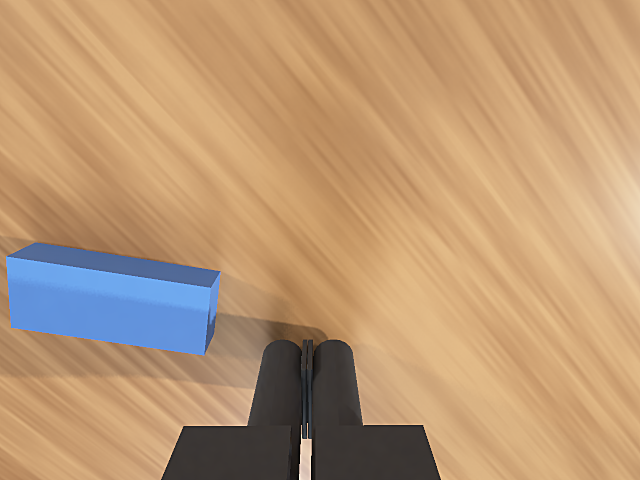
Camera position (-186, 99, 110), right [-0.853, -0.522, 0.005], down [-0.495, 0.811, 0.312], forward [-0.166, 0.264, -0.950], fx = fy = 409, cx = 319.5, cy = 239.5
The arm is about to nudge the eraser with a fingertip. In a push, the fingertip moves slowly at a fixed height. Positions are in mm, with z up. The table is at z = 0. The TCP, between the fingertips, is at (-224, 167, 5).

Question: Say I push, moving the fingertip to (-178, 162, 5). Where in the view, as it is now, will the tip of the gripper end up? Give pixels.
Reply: (178, 288)

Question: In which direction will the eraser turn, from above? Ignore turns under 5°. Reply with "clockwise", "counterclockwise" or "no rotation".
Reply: counterclockwise

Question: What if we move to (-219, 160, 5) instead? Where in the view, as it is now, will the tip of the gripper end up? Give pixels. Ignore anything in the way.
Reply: (306, 347)

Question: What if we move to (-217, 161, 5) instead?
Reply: (297, 347)

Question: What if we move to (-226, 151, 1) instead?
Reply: (340, 328)

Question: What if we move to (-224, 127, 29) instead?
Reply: (398, 309)

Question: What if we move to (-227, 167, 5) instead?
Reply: (316, 376)
